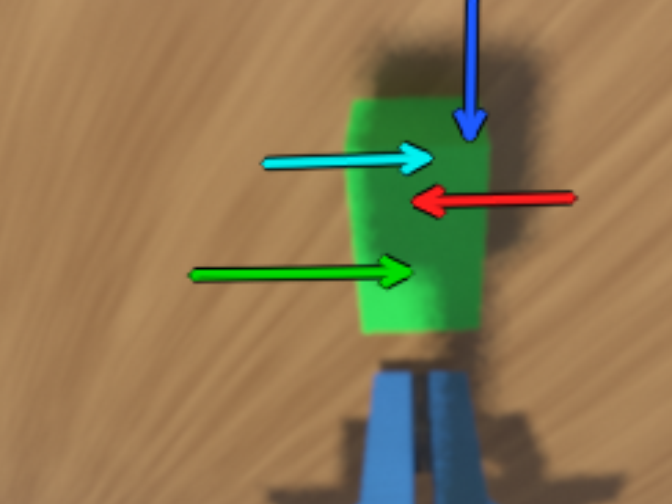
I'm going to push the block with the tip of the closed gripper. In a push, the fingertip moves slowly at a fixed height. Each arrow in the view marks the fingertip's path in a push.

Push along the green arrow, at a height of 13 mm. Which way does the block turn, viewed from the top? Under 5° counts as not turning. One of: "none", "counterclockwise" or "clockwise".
counterclockwise
